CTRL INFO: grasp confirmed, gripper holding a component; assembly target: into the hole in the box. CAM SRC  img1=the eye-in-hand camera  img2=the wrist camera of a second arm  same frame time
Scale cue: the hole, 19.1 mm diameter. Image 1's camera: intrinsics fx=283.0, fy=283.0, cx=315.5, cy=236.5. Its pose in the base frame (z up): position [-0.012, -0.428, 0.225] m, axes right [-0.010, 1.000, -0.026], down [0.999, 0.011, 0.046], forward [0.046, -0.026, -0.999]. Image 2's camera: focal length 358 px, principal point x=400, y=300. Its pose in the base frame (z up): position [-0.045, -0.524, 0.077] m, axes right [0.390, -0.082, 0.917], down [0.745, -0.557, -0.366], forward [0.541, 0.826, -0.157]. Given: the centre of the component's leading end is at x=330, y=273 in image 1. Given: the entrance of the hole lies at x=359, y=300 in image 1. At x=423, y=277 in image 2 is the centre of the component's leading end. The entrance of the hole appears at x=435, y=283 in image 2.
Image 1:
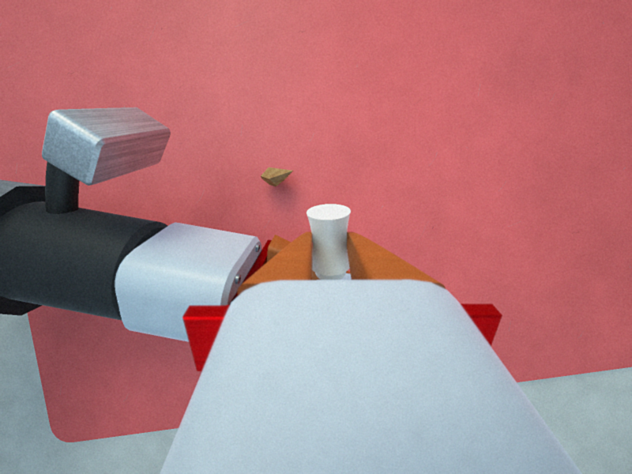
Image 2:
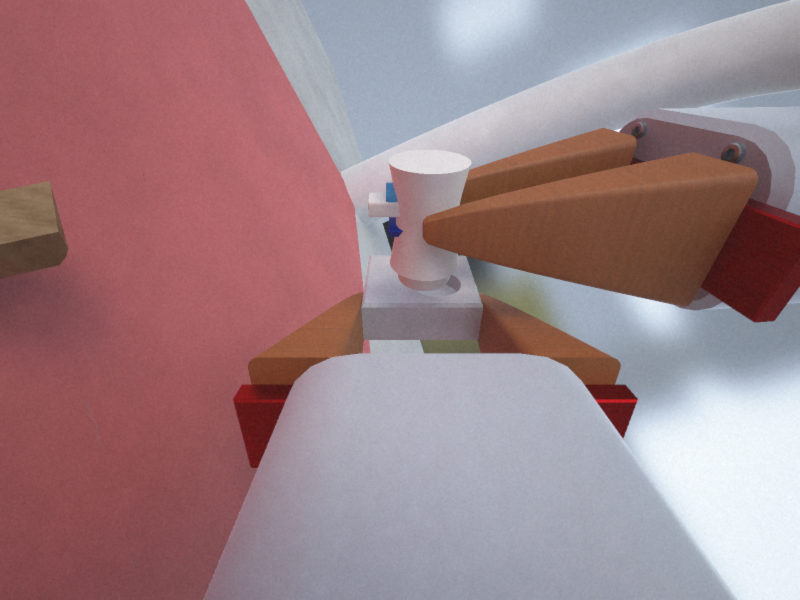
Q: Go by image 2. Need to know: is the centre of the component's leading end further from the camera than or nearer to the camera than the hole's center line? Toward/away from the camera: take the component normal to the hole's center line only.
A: nearer

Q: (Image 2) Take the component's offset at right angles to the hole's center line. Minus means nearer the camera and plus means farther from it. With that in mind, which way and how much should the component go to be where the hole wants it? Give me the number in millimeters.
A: +17.0 mm

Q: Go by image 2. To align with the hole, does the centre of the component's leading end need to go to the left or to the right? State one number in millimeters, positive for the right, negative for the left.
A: 4.5

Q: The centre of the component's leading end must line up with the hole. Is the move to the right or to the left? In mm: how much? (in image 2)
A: 4.5 mm right

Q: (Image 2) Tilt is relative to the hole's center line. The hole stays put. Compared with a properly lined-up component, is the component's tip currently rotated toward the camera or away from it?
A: The tip is rotated 3.0° away from the camera.

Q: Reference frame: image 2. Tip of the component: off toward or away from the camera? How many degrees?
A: Away, 3.0°
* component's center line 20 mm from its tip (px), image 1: x=329, y=241
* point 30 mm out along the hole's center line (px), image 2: x=440, y=206
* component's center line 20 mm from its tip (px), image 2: x=426, y=219
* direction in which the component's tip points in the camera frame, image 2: [-0.01, 0.80, 0.60]
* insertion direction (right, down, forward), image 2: [0.00, 0.83, 0.56]
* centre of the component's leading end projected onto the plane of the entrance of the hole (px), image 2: x=422, y=308
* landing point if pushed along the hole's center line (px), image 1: x=330, y=291
